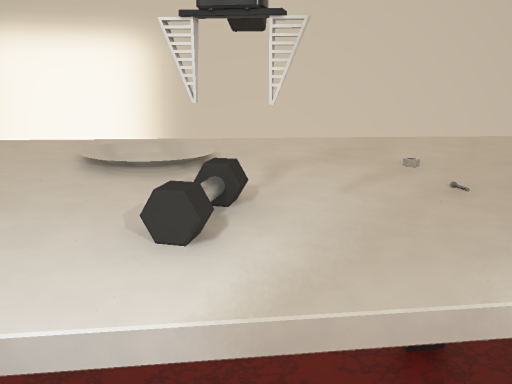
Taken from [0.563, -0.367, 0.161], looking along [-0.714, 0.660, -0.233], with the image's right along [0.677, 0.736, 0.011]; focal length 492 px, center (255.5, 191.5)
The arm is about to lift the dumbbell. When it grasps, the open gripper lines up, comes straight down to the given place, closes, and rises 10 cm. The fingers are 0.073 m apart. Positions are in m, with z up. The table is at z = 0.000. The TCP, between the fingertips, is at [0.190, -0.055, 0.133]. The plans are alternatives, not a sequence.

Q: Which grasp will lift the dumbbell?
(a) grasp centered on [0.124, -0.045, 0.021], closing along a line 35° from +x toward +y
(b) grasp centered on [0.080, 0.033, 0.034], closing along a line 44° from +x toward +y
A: (a)
